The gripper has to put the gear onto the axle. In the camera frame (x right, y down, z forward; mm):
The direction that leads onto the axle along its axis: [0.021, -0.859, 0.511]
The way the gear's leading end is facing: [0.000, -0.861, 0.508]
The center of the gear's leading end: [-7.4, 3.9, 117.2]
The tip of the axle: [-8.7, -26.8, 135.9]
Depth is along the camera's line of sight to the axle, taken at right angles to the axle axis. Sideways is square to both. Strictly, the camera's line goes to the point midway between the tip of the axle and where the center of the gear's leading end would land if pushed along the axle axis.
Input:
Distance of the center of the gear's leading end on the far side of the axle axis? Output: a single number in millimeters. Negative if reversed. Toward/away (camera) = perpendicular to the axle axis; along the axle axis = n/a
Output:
-0.6

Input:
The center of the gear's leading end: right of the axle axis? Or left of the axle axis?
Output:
right

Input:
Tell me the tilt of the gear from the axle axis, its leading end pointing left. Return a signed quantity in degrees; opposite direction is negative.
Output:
1
